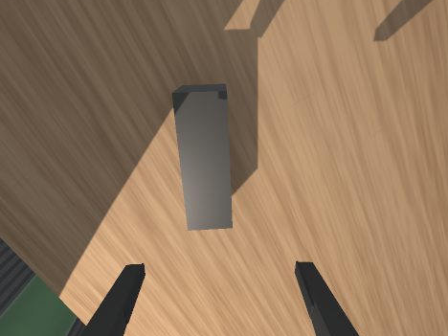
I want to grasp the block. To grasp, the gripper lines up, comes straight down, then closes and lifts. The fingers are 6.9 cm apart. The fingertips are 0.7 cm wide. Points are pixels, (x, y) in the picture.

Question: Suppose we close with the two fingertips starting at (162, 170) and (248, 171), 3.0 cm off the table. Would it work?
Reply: Yes.
